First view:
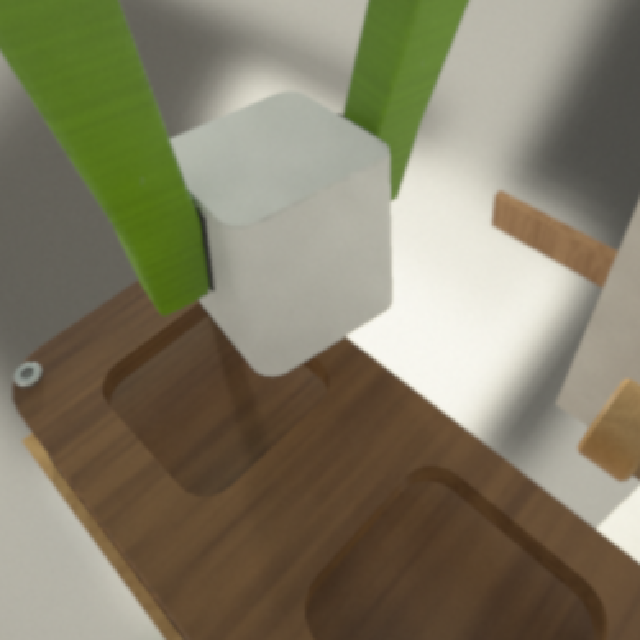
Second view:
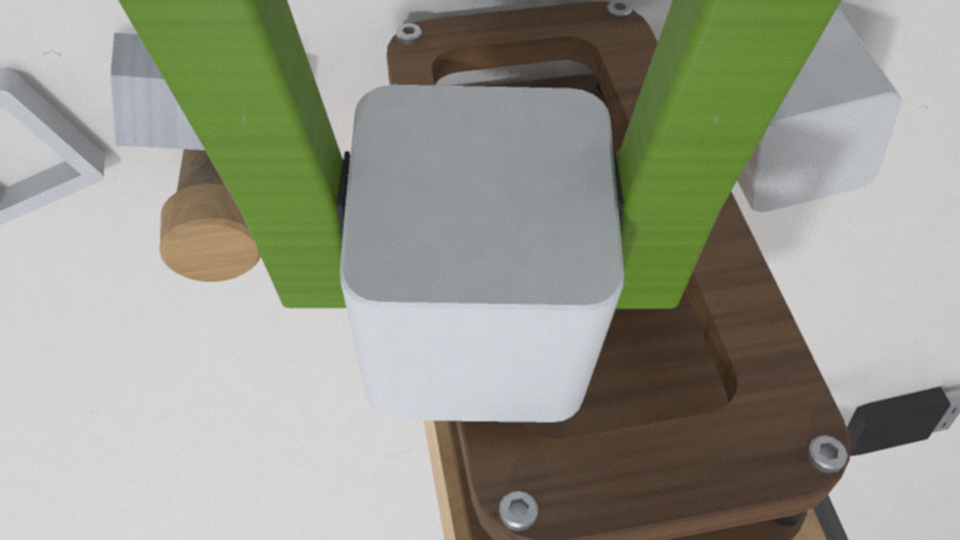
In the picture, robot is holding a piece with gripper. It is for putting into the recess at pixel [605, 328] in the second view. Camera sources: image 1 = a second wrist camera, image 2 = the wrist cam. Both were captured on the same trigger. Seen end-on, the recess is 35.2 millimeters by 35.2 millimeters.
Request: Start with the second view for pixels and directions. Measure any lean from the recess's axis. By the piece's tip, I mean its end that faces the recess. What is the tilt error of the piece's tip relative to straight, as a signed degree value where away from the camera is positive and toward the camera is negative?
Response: +7°

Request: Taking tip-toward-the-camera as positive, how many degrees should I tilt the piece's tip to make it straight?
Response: 7 degrees

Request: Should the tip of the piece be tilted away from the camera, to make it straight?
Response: No

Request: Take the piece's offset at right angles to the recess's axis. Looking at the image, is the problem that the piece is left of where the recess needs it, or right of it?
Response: It's left of it.

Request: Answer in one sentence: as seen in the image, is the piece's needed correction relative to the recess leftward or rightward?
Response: Its needed correction is rightward.

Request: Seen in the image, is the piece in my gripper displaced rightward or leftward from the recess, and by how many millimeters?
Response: Leftward, 20.2 mm

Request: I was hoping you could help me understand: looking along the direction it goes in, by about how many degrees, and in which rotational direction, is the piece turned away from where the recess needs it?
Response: 11° clockwise

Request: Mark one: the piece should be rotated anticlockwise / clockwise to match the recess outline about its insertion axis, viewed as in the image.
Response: anticlockwise

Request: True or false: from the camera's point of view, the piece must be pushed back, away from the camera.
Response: True

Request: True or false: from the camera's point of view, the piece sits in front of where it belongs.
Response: True

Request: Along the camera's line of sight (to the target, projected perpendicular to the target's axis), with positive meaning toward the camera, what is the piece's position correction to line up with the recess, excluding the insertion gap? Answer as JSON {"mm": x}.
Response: {"mm": -7.0}

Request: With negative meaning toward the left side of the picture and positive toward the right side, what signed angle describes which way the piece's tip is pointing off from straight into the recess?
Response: -2°

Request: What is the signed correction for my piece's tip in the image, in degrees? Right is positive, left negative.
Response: 2°

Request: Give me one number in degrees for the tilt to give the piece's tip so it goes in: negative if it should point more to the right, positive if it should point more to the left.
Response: -2°
